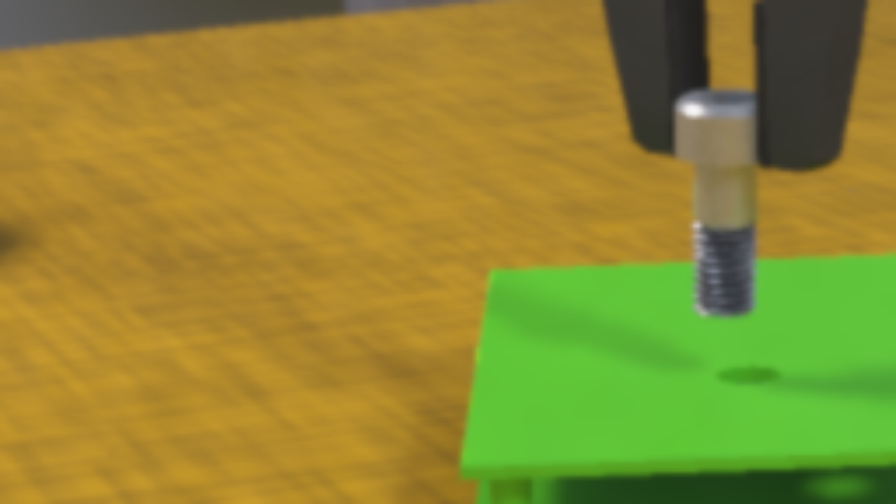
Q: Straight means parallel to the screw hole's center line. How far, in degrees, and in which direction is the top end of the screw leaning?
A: 2° to the right

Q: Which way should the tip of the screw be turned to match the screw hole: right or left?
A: Right

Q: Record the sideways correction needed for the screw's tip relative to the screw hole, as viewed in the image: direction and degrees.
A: Right, 2°

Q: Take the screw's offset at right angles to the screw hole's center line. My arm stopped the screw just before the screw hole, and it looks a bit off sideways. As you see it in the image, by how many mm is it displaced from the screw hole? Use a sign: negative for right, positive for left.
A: +3 mm

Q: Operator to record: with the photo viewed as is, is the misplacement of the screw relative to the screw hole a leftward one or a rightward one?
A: Leftward

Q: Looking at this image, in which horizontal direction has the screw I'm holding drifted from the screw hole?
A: To the left.
